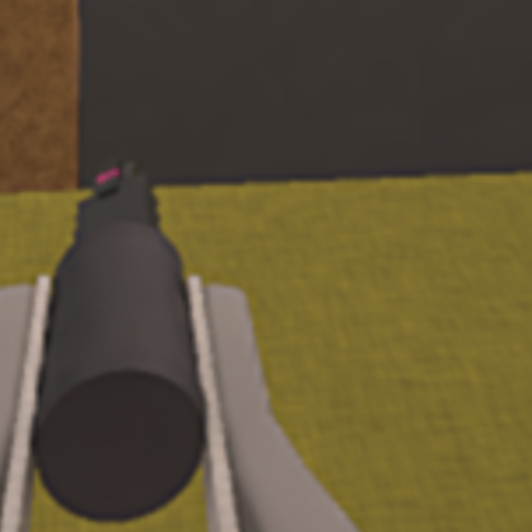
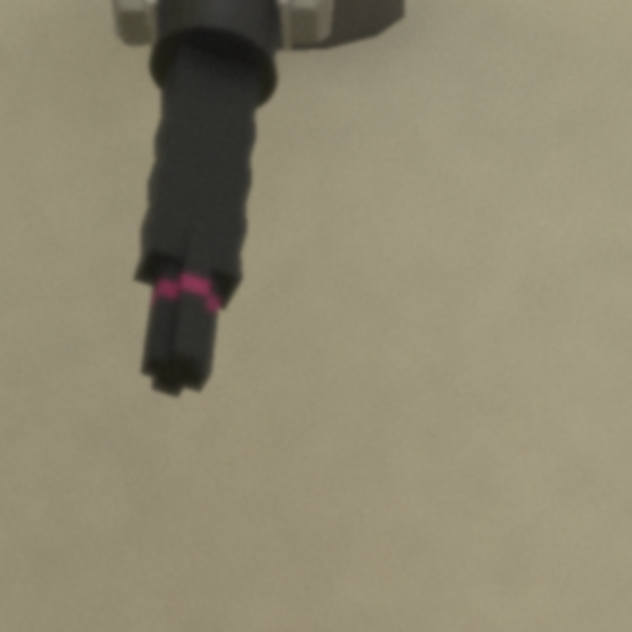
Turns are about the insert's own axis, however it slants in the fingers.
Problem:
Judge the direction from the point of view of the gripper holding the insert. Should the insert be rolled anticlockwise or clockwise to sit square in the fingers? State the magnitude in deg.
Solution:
25.9° clockwise

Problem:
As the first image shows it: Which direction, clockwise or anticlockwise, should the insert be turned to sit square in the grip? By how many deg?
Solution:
25.9° clockwise

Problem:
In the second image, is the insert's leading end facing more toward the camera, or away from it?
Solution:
toward

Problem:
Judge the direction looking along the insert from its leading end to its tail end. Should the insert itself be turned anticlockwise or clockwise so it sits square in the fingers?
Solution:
anticlockwise

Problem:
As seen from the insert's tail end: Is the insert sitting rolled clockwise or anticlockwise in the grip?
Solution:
anticlockwise

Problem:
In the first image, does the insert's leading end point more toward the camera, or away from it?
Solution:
away
